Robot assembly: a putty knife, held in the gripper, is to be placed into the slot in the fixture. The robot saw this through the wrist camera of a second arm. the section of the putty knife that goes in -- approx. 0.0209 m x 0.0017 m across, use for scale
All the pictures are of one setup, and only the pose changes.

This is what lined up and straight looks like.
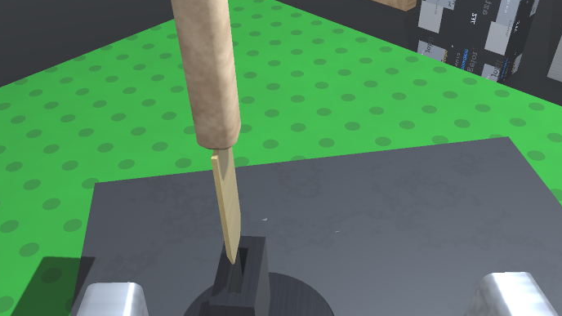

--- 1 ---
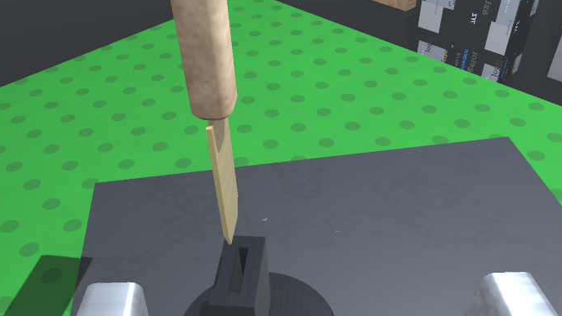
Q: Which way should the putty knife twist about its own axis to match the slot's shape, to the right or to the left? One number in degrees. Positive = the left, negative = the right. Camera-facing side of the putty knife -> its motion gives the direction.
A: 0

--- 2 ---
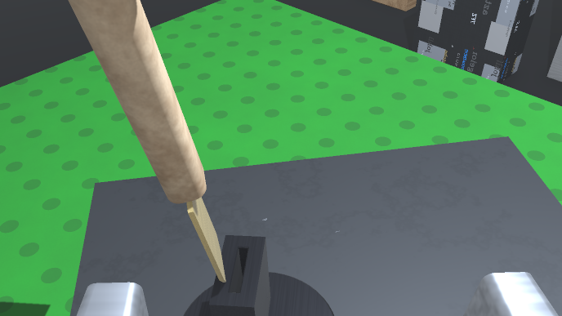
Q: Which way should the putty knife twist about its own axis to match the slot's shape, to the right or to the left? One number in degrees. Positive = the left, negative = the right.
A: +16

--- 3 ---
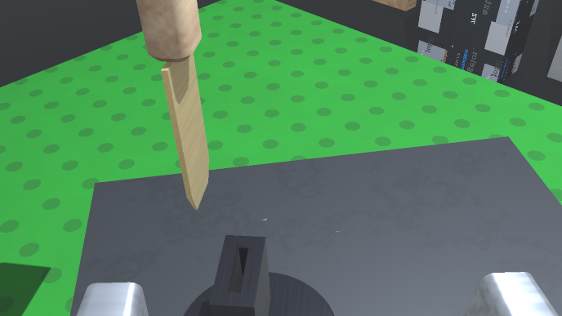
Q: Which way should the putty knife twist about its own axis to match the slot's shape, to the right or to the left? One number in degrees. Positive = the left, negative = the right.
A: -3

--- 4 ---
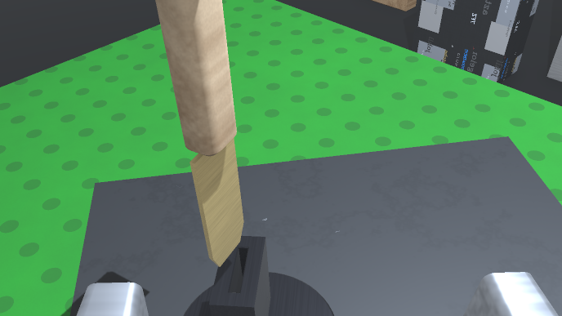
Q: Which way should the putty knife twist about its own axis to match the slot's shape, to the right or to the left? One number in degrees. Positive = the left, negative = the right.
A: -23

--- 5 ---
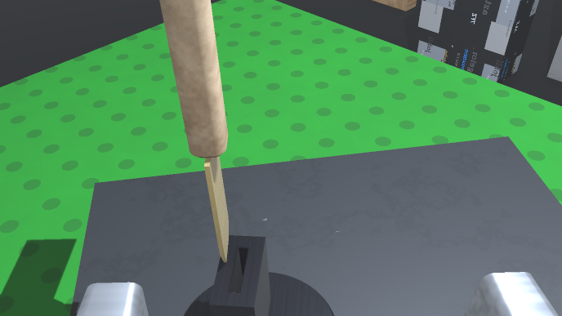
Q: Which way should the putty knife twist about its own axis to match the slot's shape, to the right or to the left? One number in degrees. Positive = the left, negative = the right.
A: +6
